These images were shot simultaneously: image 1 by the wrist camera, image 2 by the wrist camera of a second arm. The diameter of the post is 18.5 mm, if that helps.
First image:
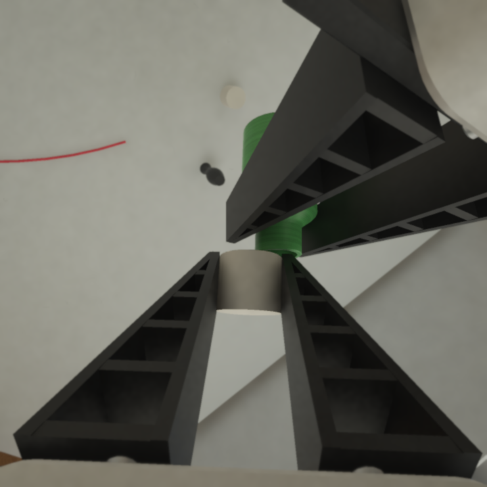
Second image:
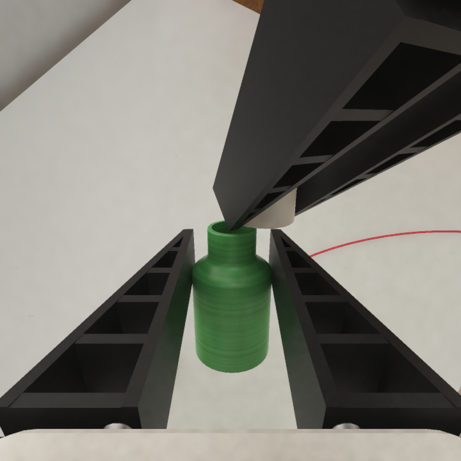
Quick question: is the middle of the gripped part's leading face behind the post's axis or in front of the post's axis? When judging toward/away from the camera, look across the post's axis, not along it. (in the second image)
Behind

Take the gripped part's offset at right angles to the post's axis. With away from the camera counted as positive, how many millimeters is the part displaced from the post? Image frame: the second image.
2.6 mm

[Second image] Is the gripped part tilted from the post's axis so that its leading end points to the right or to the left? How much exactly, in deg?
Left, 1 degree

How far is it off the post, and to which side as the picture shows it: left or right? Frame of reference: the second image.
11.4 mm to the right

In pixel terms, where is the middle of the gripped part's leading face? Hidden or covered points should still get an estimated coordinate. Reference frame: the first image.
(250, 257)

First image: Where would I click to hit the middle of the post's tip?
(278, 254)

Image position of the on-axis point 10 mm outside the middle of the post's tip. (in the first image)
(277, 279)

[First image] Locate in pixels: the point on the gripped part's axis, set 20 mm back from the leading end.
(248, 310)

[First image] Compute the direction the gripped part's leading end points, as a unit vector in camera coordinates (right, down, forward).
[0.04, -0.96, 0.27]

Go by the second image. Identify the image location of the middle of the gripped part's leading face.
(262, 218)

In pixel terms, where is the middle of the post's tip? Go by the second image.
(231, 227)

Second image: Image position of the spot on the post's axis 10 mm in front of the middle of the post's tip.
(231, 200)

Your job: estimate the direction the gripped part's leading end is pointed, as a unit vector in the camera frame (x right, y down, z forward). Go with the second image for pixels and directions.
[-0.01, 0.94, 0.34]

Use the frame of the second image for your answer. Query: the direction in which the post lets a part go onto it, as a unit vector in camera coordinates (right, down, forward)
[0.00, 0.94, 0.34]

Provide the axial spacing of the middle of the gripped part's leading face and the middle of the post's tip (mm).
2.5 mm

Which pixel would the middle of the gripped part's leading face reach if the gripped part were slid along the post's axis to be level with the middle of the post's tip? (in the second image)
(262, 225)

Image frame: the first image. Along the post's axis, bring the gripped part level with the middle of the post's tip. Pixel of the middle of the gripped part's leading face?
(251, 251)

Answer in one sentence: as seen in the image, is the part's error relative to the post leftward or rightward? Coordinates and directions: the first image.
Its error is leftward.

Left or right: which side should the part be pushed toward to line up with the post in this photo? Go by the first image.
right
